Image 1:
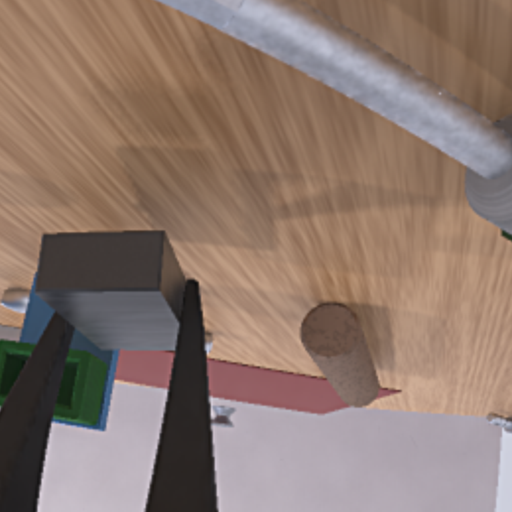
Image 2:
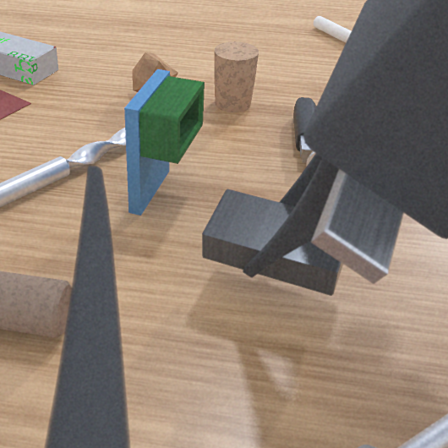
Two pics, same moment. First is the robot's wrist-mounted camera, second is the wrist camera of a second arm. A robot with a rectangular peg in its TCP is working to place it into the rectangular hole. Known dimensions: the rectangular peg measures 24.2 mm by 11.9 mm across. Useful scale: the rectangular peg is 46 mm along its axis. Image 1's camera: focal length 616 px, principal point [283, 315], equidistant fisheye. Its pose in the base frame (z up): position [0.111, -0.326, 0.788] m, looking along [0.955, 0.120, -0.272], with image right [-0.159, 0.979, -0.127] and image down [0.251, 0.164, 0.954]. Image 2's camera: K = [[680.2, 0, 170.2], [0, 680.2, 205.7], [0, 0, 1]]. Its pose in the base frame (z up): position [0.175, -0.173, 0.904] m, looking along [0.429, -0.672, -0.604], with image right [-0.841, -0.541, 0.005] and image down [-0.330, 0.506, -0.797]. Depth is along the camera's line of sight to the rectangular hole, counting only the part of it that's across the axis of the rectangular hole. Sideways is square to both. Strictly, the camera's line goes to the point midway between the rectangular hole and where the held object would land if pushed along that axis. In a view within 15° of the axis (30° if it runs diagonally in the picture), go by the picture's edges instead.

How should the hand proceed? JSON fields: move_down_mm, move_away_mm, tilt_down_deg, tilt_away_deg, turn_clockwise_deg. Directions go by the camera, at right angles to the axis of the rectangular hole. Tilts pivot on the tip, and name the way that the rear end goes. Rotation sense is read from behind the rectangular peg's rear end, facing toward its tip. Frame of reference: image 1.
{"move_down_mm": 28.2, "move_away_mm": 32.5, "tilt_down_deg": 2, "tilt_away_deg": 3, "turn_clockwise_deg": 7}
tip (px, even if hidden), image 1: [149, 327]
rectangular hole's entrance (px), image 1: [36, 377]
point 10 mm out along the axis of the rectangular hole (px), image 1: [21, 371]
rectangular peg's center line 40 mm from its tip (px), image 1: [106, 272]
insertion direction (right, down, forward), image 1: [0.07, 0.28, 0.96]
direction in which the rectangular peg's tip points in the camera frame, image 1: [0.00, 0.29, 0.96]
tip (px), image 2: [213, 222]
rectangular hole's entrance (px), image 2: [191, 122]
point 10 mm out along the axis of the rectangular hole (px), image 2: [215, 126]
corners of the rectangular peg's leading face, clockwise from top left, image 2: [225, 190], [224, 211], [201, 255], [201, 233]
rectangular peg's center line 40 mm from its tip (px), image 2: [325, 253]
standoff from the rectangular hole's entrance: 22.3 mm
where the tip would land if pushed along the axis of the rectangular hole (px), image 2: [155, 209]
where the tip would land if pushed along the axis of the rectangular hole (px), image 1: [170, 348]

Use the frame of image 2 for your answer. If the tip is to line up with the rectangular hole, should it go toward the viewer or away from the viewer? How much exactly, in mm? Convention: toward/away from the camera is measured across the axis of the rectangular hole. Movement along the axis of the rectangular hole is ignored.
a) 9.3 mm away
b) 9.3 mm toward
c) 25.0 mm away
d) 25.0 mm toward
c

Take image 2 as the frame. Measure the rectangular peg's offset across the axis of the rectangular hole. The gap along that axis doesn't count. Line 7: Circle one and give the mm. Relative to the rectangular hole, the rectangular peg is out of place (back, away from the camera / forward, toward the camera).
Forward, toward the camera, 25.0 mm
